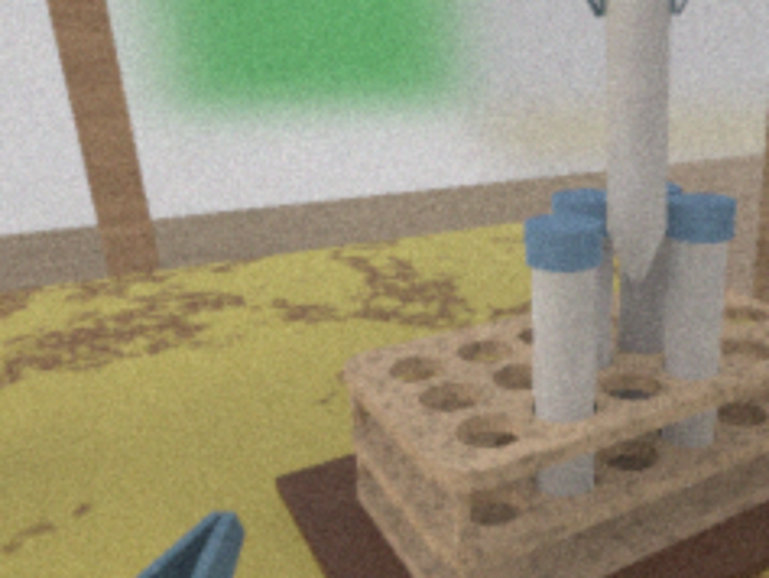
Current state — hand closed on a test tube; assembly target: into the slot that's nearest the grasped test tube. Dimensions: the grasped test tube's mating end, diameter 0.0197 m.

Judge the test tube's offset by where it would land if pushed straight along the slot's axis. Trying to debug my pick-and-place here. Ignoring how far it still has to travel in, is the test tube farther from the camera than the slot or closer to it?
Farther
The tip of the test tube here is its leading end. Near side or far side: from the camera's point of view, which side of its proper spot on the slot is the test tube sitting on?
Far side
